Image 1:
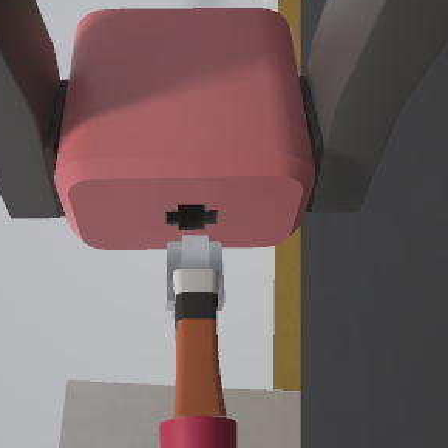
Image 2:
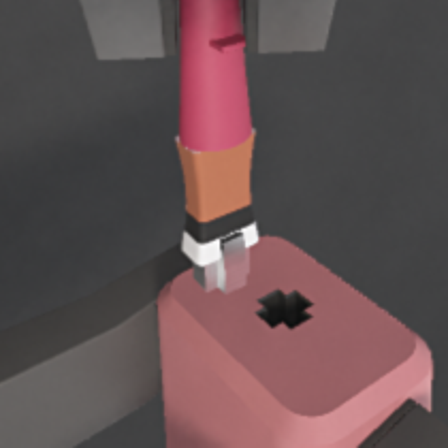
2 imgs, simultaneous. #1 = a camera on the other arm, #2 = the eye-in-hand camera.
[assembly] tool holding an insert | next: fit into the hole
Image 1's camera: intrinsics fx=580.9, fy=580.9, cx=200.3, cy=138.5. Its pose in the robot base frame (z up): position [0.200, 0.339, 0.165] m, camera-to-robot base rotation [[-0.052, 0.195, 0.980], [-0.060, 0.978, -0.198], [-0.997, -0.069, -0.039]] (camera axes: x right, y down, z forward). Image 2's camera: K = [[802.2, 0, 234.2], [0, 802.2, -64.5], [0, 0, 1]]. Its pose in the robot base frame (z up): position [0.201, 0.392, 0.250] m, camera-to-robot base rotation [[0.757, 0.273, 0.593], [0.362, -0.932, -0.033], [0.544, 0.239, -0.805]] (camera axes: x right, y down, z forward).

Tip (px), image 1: (193, 247)
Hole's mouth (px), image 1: (191, 217)
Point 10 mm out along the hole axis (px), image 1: (192, 270)
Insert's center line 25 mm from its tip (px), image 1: (198, 431)
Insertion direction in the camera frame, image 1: [-0.03, -0.80, 0.60]
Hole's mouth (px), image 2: (284, 308)
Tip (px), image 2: (221, 276)
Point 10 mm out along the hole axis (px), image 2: (283, 256)
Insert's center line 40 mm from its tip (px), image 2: (211, 35)
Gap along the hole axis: 11.9 mm
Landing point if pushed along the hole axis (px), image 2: (224, 341)
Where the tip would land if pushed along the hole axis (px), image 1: (192, 180)

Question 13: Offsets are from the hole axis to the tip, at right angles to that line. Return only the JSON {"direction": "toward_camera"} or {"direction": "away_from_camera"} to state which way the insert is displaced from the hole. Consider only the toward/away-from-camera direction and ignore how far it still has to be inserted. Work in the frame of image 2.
{"direction": "toward_camera"}

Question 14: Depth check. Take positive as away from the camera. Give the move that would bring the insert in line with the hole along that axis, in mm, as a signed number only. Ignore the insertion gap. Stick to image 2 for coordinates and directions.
+7.3

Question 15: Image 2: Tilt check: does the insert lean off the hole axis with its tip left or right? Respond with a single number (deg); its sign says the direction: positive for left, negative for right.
0

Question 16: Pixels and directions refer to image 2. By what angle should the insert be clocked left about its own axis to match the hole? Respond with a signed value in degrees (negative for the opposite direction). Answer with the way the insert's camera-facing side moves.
-3
